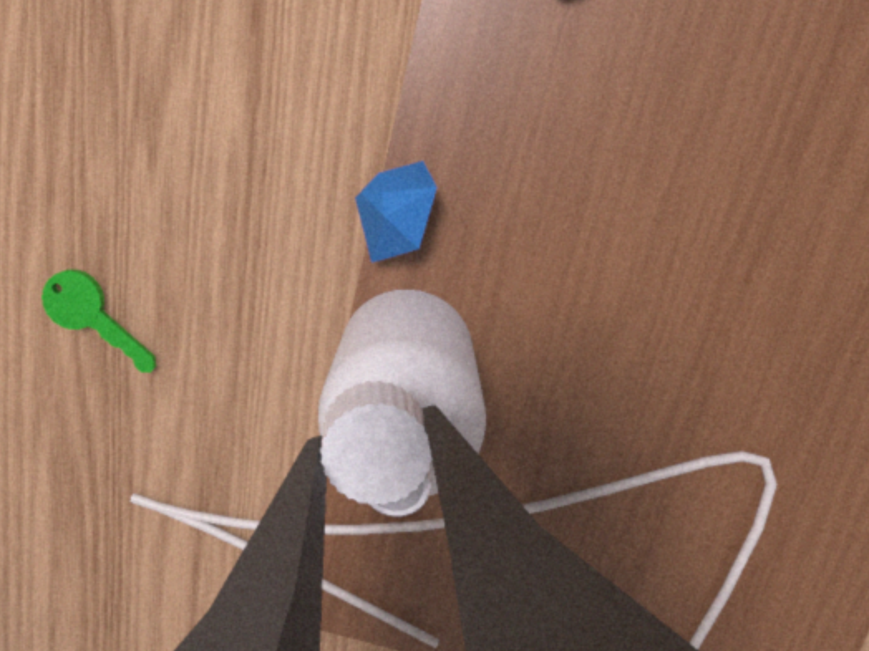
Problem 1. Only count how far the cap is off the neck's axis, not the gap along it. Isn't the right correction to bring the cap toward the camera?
No
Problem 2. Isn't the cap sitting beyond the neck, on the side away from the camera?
No
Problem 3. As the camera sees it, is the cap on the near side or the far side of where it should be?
the near side
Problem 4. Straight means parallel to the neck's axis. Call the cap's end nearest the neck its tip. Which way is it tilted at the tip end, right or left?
left
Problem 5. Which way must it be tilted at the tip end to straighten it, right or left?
right
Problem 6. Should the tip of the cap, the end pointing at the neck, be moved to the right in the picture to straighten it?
Yes
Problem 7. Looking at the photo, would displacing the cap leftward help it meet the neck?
No
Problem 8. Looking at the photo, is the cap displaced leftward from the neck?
Yes
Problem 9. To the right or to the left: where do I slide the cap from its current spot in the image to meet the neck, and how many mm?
To the right, 6.1 mm
